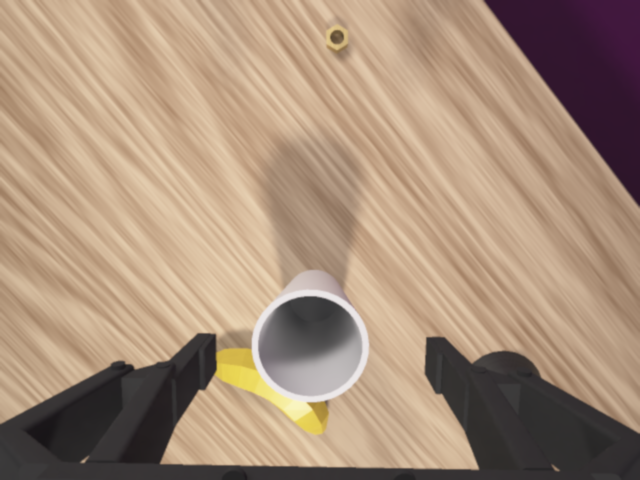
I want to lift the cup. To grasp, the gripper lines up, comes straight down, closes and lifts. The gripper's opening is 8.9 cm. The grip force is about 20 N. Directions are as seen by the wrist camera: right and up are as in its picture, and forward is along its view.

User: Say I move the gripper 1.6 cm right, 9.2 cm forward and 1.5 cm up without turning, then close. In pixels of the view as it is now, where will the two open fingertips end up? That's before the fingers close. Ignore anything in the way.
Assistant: (276, 290) and (412, 292)

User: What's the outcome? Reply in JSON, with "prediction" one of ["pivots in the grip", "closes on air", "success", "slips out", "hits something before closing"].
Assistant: {"prediction": "hits something before closing"}

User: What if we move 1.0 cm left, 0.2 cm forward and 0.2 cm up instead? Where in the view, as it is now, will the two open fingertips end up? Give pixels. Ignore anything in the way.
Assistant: (194, 346) and (400, 350)

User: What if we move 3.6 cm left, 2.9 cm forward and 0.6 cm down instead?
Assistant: (160, 348) and (338, 351)

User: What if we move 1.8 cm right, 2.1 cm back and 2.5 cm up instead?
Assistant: (251, 301) and (487, 305)

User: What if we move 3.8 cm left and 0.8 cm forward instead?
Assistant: (137, 347) and (335, 350)

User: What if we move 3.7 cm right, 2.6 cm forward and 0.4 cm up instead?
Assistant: (304, 329) and (485, 331)

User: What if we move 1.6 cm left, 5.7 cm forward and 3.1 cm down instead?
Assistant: (215, 377) and (371, 380)

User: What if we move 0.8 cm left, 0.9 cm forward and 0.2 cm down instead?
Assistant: (204, 351) and (402, 354)

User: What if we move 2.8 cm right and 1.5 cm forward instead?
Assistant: (285, 342) and (476, 345)
